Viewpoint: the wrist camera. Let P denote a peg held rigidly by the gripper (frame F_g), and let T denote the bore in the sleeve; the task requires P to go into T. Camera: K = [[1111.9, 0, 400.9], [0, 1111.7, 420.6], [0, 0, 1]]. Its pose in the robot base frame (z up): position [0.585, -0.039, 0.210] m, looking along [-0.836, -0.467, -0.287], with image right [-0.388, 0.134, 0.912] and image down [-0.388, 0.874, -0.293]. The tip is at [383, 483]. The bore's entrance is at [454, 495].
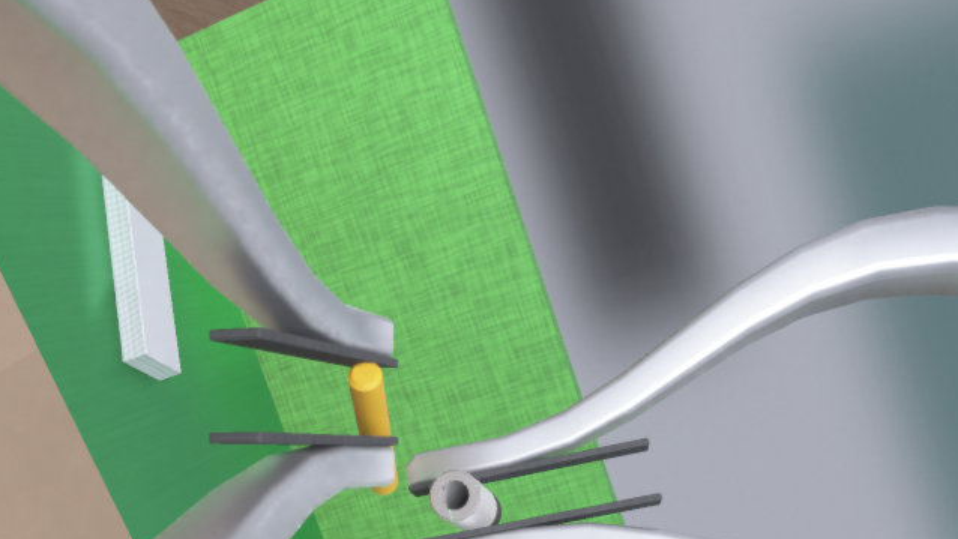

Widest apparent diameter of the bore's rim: 29 px
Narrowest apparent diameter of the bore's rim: 28 px
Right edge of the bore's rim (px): [468, 494]
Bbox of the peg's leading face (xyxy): [373, 474, 394, 492]
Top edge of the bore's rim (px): [454, 480]
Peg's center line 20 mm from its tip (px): [372, 421]
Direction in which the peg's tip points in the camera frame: [0.06, 0.48, 0.87]
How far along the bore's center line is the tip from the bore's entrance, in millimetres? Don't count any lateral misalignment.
Hard to tell from nearly end-on: about 1 to 20 mm. A side view would help.
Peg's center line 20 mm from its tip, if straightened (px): [346, 461]
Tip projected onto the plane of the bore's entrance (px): [400, 493]
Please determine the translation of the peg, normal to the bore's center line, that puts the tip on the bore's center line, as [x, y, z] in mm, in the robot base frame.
[-1.6, 2.3, 8.6]
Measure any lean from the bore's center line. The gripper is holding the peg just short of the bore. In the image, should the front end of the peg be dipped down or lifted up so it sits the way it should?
up
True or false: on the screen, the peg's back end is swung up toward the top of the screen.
True
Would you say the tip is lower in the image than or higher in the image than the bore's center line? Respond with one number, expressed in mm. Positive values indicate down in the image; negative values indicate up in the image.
-0.6
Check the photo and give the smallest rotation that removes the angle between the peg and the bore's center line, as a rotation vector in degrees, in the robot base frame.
[-5, 13, 14]
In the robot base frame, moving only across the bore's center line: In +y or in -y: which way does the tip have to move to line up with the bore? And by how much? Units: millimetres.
2.3 mm +y
